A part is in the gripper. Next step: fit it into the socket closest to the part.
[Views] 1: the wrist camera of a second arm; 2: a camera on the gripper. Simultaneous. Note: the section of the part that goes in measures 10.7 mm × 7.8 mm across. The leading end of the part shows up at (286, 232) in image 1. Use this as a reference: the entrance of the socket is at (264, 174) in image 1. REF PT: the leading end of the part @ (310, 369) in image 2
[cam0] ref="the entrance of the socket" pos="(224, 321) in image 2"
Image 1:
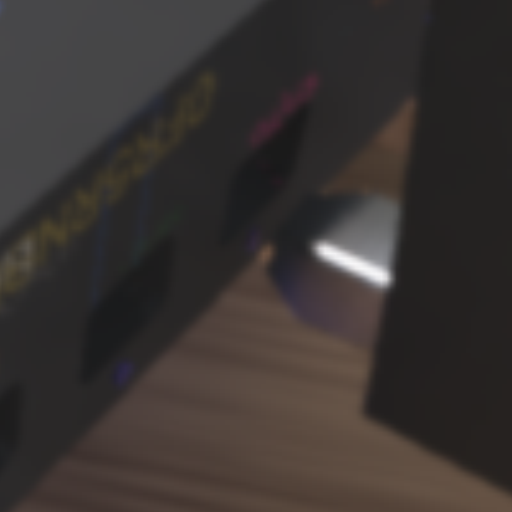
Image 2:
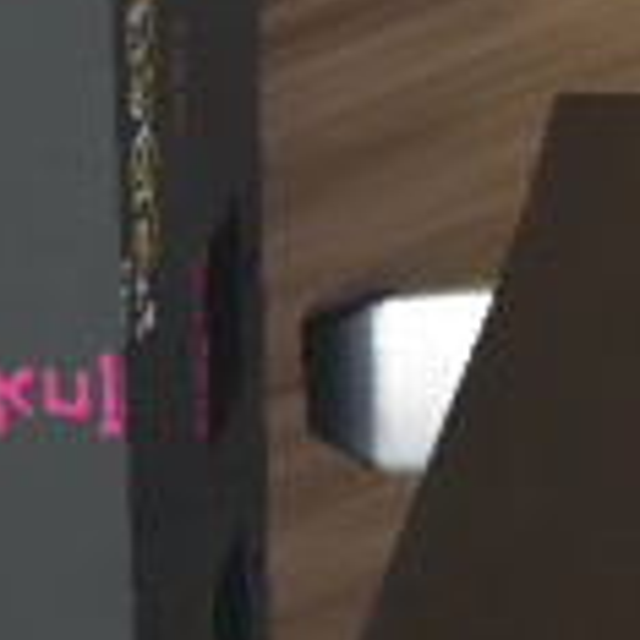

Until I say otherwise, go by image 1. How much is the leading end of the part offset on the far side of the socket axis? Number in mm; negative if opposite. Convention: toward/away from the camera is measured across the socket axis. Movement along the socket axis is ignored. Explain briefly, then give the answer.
Image 1: tip at (286, 232), socket at (264, 174)
Image 2: tip at (310, 369), socket at (224, 321)
Let g be the gap along the axis, d the offset away from image 1's camera, and s the offset downward in image 1
s ≈ 3.4 mm
In image 1 it looks 3.8 mm out along the axis: 0.95 g + 0.31 d = 3.8
In image 2 it looks 2.5 mm across the axis (down is positive): -0.94 d + 0.34 s = 2.5
Solving: g = 4.5 mm, d = -1.4 mm
Answer: -1.4

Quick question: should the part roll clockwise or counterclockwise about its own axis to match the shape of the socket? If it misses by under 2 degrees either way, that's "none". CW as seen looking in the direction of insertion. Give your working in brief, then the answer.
Across its tip, its midline runs from (279, 254) to (292, 210)
Matched to the socket, that would run from (280, 252) to (291, 212)
So it's rolled about 6° clockwise
Answer: Counterclockwise
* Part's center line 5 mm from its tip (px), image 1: (341, 258)
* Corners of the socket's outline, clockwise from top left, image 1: (233, 170), (312, 94), (293, 177), (217, 253)
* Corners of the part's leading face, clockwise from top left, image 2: (311, 301), (321, 409), (308, 438), (298, 327)
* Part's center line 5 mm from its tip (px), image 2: (399, 362)
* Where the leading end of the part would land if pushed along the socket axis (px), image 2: (231, 367)
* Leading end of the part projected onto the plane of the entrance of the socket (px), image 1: (240, 208)

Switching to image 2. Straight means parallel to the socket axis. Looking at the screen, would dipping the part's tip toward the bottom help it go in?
No

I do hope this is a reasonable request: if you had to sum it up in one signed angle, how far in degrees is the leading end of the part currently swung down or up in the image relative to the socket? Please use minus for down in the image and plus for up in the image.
-5°
